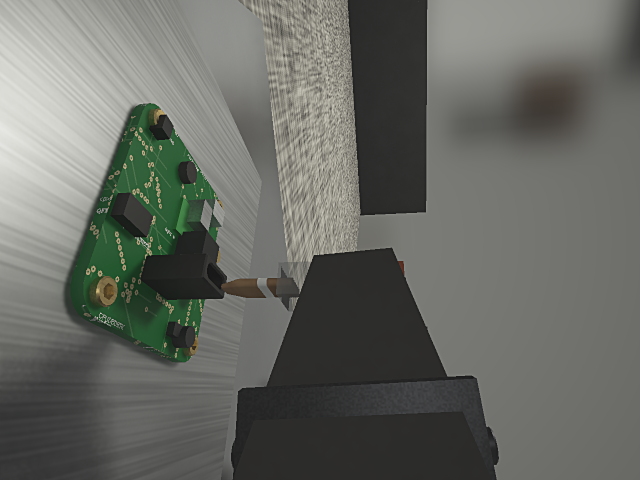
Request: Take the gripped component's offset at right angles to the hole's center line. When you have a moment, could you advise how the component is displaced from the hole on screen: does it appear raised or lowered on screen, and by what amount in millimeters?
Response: Lowered, 3.1 mm
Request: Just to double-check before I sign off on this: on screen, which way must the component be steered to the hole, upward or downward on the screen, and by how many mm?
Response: Upward, 3.1 mm
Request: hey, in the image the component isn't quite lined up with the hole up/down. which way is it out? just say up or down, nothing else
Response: down
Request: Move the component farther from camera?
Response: Yes
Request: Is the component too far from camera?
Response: No
